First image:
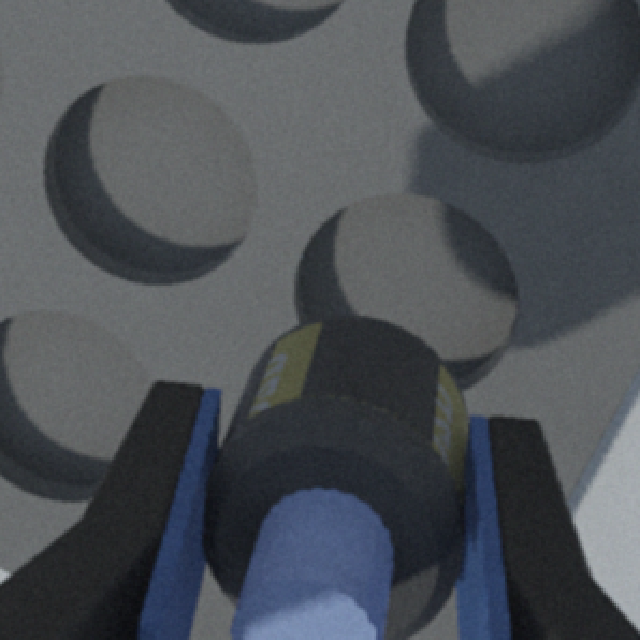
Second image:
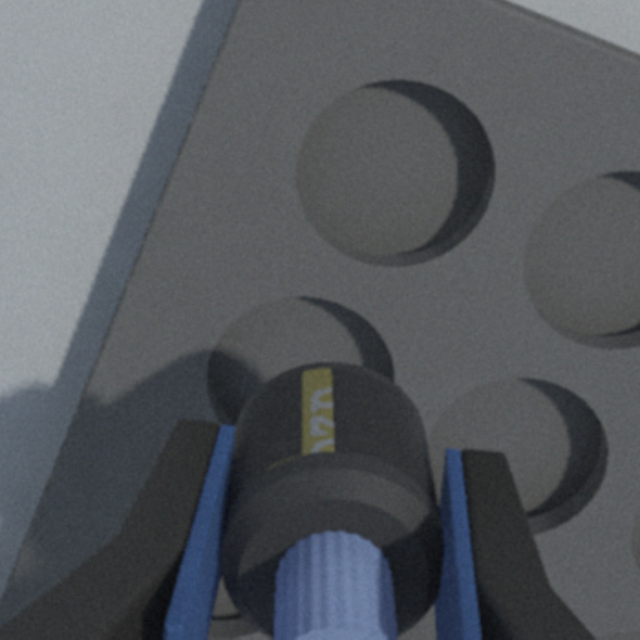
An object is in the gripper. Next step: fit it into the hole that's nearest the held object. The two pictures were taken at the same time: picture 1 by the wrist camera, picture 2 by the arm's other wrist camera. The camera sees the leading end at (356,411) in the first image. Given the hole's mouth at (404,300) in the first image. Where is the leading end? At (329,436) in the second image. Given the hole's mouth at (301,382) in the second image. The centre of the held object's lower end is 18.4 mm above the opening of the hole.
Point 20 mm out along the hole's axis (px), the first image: (389,387)
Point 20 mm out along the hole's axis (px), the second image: (300,471)
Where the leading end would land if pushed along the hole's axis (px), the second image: (326,357)
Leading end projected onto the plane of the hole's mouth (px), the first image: (374,328)
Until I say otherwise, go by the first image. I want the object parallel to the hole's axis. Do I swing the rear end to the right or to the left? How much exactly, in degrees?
0°
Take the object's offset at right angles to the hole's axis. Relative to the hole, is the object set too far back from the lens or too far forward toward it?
Too far back from the lens, 4.4 mm.
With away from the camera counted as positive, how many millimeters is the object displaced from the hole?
4.4 mm
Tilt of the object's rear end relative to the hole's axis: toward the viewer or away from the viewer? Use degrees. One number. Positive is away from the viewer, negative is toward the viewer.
-1
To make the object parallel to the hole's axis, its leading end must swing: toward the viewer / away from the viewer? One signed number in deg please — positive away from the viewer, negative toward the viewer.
-1
